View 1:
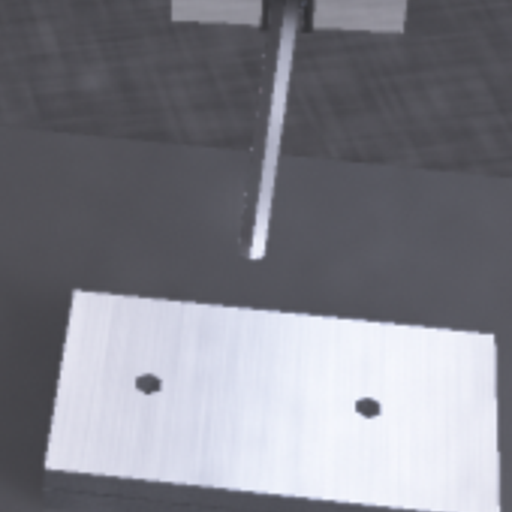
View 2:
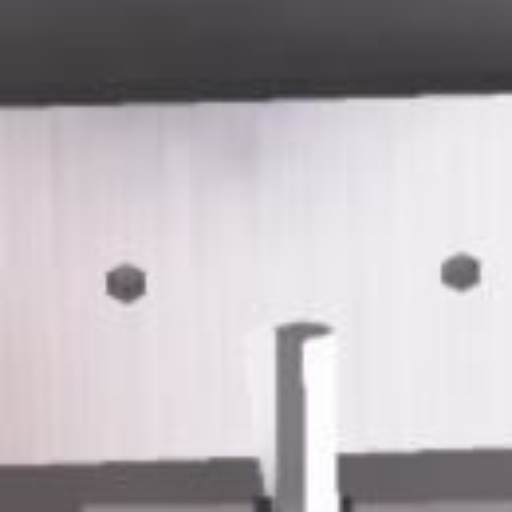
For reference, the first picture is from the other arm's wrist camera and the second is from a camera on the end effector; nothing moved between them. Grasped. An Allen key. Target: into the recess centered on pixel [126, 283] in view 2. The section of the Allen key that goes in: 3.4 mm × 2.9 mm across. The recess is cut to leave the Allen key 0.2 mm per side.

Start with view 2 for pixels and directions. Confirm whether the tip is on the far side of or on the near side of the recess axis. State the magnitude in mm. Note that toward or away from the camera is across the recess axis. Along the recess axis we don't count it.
2.9 mm to the near side
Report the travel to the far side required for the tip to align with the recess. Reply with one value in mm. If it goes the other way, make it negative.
2.9
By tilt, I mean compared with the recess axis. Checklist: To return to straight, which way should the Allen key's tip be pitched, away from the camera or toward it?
The tip should be pitched 3° toward the camera.
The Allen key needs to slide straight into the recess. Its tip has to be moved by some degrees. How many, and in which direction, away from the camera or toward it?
3 degrees, toward the camera.
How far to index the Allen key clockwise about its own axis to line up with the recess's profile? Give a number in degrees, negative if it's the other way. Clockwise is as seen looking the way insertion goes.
0
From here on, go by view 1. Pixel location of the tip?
(251, 251)
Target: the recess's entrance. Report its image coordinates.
(148, 383)
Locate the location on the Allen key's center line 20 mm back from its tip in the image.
(269, 115)
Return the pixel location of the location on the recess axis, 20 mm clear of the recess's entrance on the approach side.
(158, 271)
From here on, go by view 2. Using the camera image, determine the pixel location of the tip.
(267, 344)
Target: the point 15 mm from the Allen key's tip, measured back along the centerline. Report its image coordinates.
(277, 418)
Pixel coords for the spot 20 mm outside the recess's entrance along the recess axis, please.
(120, 376)
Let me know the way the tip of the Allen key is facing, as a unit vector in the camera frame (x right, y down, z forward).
[-0.07, -0.16, 0.98]
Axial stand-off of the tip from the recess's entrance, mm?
22.0 mm
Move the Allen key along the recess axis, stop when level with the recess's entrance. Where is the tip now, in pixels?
(255, 245)
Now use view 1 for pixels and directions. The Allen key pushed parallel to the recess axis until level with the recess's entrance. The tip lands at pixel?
(234, 376)
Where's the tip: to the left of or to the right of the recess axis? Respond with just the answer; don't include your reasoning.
right
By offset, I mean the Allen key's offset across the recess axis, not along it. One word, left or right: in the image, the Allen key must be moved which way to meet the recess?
left
